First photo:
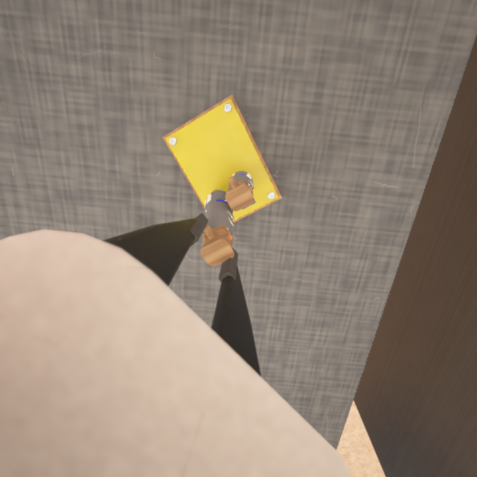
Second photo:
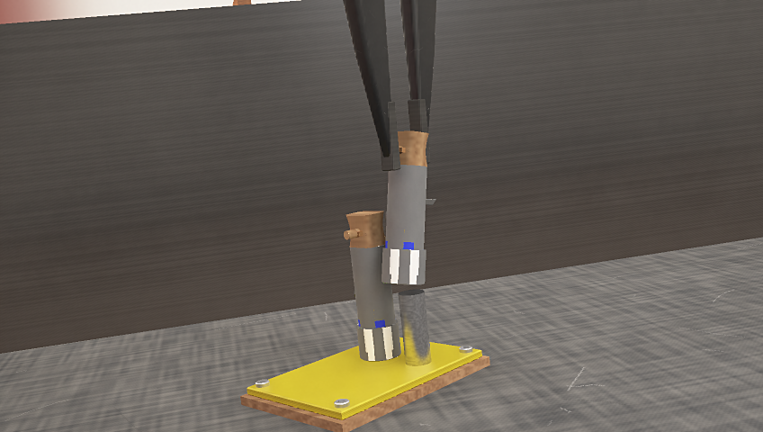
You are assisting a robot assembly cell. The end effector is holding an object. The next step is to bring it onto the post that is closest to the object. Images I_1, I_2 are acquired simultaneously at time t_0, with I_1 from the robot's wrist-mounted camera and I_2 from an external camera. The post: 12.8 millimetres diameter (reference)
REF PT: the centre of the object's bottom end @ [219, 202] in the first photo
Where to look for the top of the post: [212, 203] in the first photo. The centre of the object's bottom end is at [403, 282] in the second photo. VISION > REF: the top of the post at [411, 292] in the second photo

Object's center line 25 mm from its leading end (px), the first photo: [218, 215]
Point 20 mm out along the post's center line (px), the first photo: [209, 209]
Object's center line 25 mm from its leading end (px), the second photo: [405, 231]
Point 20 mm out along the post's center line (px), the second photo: [406, 251]
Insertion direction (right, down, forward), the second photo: [0.11, 0.99, 0.12]
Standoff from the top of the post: 0.0040 m
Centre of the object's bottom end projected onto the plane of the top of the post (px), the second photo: [403, 291]
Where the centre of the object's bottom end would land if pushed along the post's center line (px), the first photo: [219, 201]
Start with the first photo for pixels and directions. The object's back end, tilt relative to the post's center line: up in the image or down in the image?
Down
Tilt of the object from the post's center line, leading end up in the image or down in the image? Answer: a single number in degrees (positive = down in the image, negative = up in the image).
-10
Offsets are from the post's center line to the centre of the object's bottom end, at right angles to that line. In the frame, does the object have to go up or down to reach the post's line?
It has to go down in the frame.
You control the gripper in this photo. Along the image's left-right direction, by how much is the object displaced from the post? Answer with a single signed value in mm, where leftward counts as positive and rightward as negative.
-5.9 mm
